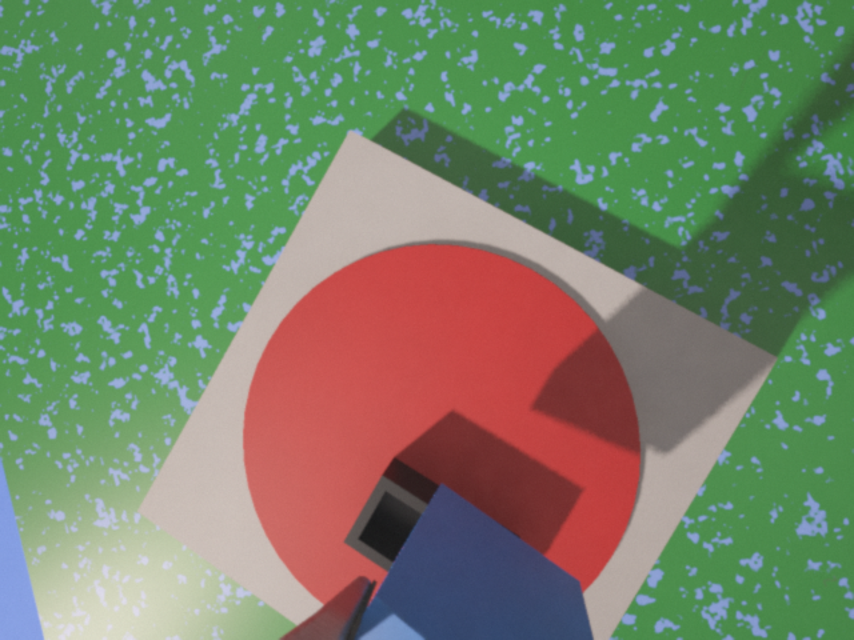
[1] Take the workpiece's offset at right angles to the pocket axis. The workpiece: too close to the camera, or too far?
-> Too close
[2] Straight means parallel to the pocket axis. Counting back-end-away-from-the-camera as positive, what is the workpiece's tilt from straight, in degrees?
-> -3 degrees
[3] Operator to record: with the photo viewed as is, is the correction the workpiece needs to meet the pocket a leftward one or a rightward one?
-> Leftward
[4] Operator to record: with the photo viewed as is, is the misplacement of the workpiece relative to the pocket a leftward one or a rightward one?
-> Rightward
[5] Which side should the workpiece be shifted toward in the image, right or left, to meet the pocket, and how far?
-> Left, 15.6 mm
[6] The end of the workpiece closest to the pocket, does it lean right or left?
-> It leans right.
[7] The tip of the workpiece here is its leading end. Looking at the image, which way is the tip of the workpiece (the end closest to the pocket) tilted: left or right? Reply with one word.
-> right
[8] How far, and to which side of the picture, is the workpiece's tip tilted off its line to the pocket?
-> 6° to the right
